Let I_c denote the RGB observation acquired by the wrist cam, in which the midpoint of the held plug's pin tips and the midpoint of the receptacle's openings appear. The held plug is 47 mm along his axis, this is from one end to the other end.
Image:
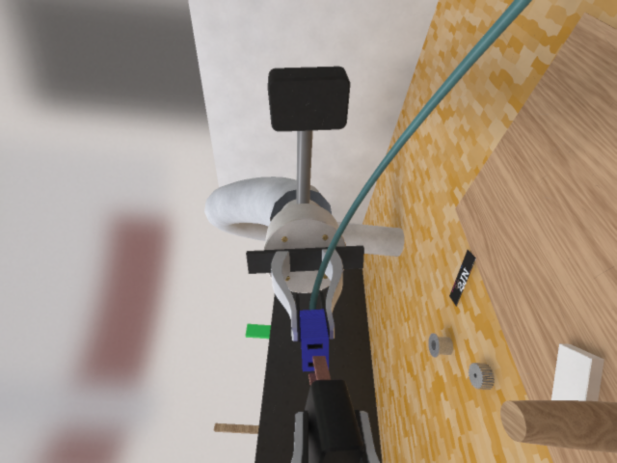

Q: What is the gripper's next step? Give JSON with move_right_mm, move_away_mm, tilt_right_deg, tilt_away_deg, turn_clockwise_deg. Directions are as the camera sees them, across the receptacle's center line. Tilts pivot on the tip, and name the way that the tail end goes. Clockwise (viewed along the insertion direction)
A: {"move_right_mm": -0.2, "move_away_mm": 1.7, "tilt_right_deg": -5, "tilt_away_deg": -5, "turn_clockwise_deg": -10}

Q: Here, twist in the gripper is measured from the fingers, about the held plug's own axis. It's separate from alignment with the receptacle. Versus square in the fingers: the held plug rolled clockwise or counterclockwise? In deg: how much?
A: Clockwise, 10.8°

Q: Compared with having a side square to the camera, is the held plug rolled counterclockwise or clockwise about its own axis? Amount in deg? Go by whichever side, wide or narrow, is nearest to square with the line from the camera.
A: Clockwise, 17.5°

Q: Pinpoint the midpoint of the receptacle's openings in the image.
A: [315, 355]

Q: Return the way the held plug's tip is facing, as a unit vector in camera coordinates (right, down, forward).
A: [-0.14, -0.48, 0.86]

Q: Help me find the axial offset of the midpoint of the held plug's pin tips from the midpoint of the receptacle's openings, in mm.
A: 8 mm

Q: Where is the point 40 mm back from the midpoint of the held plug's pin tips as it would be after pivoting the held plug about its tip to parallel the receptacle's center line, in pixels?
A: [324, 445]

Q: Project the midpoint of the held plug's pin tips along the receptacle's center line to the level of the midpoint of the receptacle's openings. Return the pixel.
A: [315, 353]
